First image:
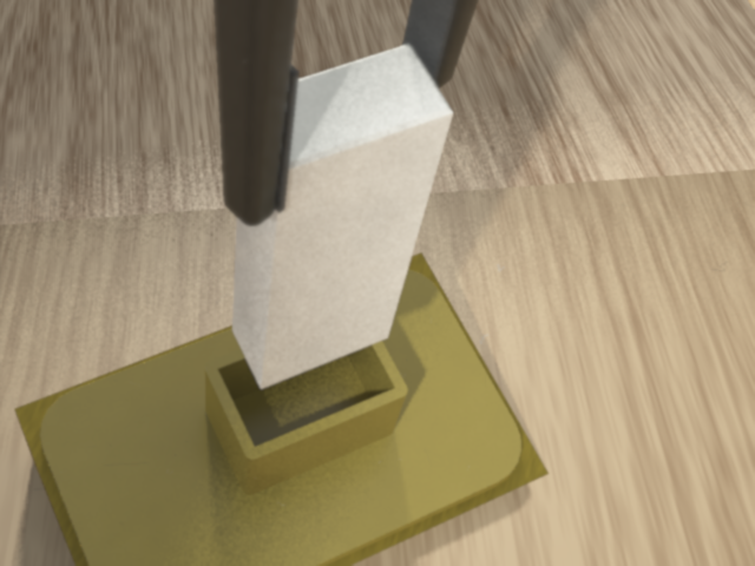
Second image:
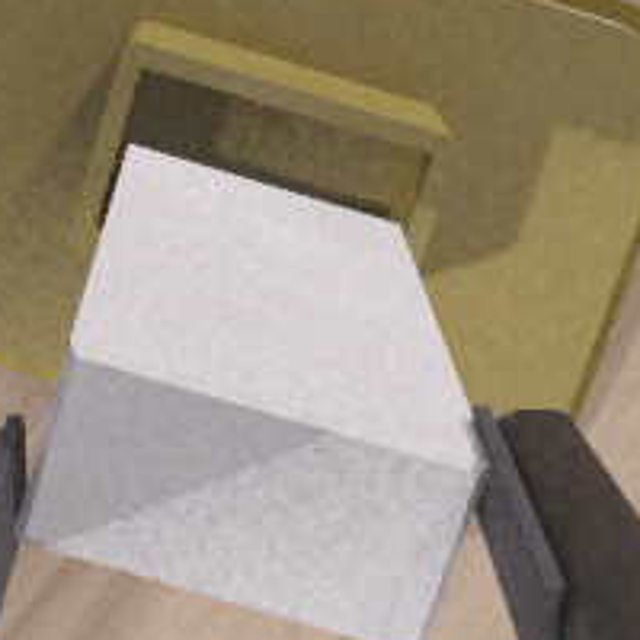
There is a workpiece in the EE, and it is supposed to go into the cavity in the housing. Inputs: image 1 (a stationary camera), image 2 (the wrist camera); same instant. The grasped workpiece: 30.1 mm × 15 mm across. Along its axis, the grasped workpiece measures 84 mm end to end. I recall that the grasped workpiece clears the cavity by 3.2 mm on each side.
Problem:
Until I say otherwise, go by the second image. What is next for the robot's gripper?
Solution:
It's lined up and straight, so guide it straight in.
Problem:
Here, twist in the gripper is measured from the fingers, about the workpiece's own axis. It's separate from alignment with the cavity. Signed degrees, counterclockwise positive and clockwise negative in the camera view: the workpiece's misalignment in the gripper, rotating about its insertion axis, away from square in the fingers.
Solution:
-18°
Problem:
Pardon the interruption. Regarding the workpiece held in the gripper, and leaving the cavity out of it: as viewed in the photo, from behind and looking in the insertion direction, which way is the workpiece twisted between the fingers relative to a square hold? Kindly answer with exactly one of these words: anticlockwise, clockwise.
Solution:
clockwise
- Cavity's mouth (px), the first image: (306, 378)
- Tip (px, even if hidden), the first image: (310, 335)
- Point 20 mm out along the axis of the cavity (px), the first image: (313, 341)
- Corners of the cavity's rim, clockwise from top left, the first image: (217, 368), (355, 314), (395, 388), (254, 447)
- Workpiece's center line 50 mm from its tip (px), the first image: (330, 214)
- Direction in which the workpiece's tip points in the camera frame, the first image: [-0.12, 0.48, 0.87]
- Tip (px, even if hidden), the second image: (243, 248)
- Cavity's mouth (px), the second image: (261, 195)
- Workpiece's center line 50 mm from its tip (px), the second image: (246, 373)
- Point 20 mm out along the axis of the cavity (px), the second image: (263, 228)
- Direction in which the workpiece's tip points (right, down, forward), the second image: [0.03, -0.28, 0.96]
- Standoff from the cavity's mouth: 27.3 mm
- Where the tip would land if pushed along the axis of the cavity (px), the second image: (242, 201)
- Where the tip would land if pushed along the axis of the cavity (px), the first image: (301, 386)
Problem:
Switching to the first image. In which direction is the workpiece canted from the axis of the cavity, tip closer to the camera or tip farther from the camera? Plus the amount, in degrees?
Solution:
0°
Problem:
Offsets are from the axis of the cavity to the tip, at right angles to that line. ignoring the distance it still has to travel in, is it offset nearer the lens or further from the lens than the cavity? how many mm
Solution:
nearer the lens, 2.2 mm
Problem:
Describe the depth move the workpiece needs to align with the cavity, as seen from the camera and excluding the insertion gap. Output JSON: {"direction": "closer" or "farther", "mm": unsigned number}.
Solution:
{"direction": "farther", "mm": 2.2}
